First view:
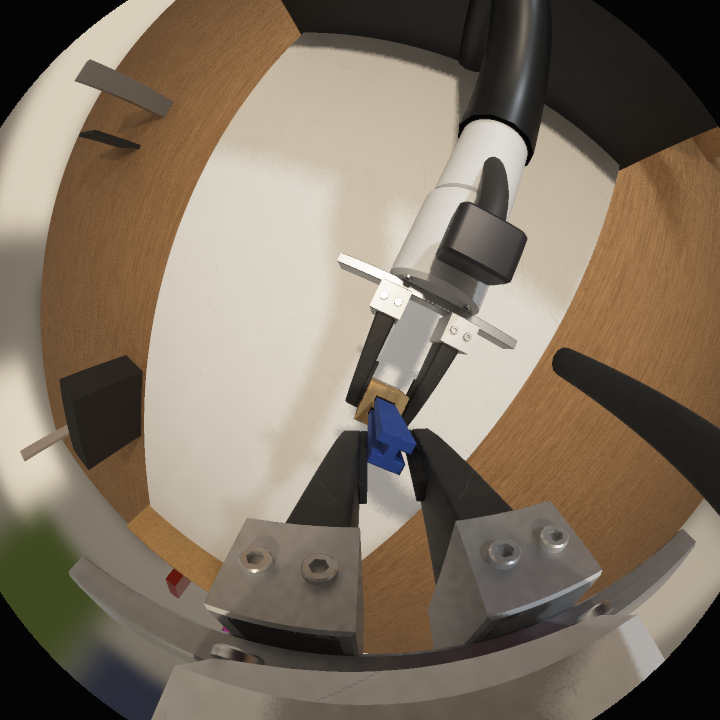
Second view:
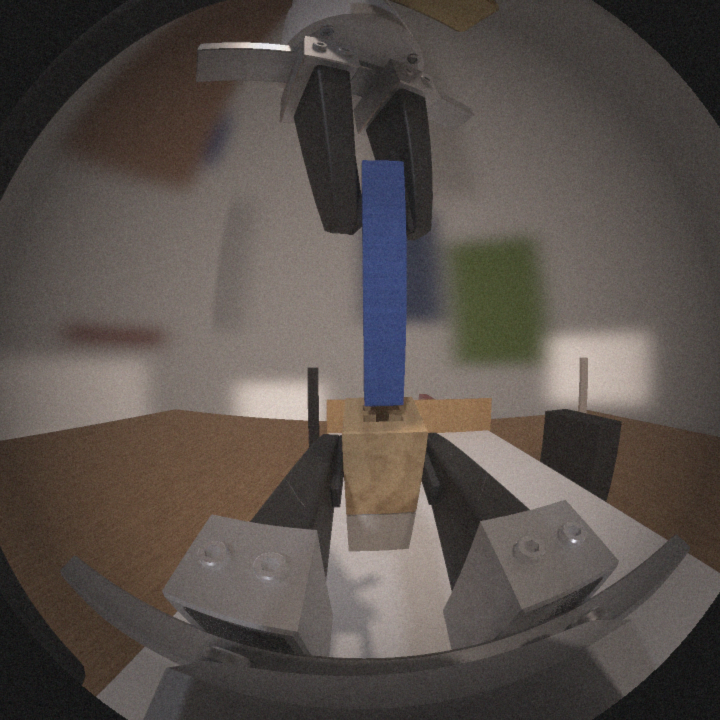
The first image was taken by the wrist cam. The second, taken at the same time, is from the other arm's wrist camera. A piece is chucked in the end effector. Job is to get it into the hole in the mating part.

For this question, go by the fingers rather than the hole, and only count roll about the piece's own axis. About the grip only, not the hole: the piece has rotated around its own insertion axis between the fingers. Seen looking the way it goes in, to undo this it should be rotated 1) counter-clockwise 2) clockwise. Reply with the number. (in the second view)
1
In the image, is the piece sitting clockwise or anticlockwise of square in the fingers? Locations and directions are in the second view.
clockwise
